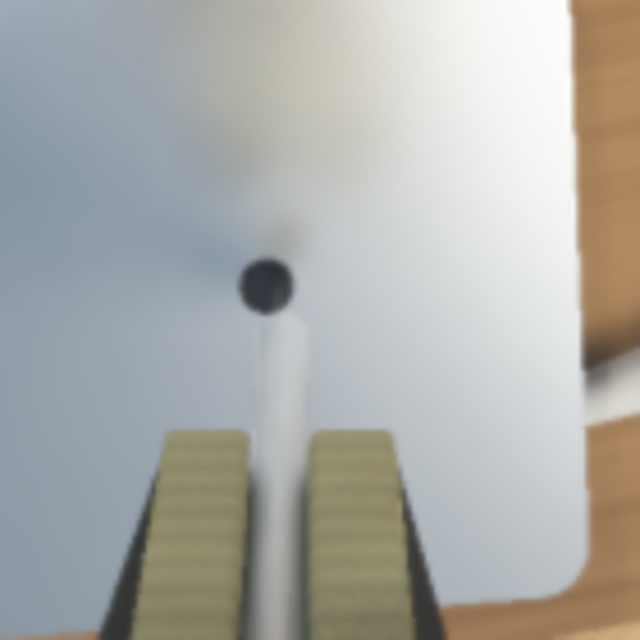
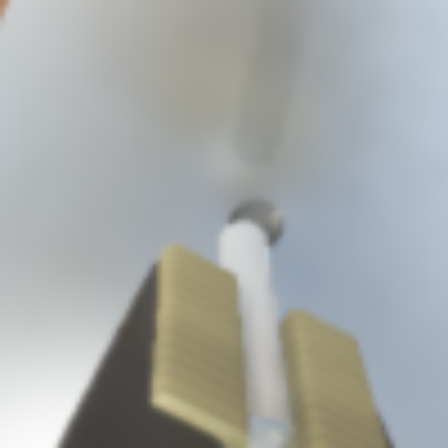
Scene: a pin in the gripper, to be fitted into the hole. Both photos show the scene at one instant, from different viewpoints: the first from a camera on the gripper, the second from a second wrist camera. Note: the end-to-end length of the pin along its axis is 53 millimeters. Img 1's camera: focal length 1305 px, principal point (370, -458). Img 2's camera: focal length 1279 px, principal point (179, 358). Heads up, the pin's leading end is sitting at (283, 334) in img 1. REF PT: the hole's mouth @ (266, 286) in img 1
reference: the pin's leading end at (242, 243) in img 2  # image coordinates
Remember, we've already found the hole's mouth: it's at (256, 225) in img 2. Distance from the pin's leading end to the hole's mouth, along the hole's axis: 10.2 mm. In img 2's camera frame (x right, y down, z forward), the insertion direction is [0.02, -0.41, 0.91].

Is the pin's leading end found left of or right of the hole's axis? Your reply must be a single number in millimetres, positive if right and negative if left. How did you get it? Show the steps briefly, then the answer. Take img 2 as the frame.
Leading end at (242, 243), hole at (256, 225)
Gap along the axis ≈ 10.2 mm
Pushed straight in, it lands at (240, 217)
Its miss has a component of 14.7 px left
Scale that way ≈ 7.83 px/mm
Offset = 14.7 / 7.83 = 1.9 mm
=> -1.9
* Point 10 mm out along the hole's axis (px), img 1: (263, 334)
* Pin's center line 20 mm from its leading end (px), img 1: (279, 452)
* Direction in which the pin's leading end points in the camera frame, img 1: [-0.05, 0.01, 1.00]
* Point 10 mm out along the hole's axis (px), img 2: (259, 251)
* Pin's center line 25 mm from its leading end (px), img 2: (249, 322)
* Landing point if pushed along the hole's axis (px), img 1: (285, 286)
